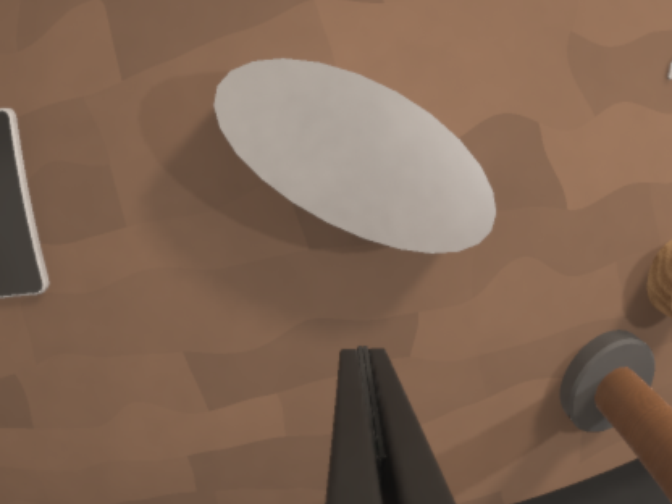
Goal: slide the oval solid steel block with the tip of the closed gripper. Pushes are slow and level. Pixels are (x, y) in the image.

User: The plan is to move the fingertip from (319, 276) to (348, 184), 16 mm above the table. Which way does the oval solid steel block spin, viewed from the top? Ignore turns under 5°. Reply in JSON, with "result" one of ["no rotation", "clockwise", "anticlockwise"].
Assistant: {"result": "no rotation"}
